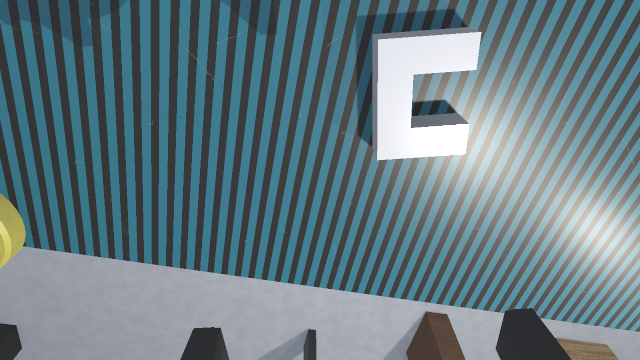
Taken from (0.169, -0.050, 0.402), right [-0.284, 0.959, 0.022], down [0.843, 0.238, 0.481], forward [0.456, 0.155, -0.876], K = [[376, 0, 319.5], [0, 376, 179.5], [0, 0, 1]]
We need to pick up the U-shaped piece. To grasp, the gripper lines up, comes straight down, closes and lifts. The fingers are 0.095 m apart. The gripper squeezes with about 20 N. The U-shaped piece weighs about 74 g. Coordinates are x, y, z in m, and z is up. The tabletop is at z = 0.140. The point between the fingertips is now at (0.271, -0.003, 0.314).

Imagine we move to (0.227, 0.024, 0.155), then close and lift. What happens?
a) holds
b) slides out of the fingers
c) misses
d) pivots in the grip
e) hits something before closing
a

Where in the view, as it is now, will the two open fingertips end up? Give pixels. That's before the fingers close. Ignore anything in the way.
(322, 106) and (463, 97)

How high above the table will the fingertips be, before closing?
0.015 m

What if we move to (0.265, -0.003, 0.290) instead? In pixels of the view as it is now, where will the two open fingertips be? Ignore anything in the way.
(240, 284) and (480, 269)
